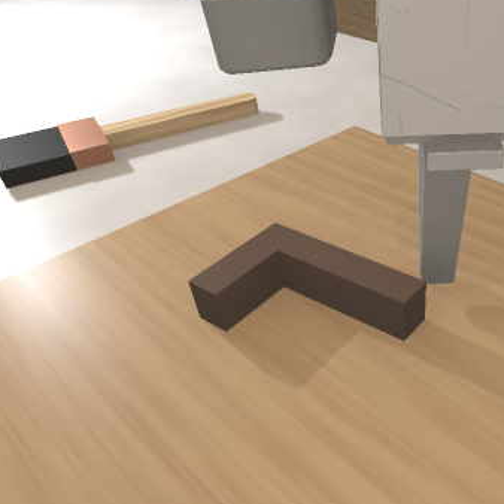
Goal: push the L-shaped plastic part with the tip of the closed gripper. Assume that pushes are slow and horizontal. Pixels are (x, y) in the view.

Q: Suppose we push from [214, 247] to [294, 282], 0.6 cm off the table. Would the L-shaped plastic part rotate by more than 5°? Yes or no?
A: No
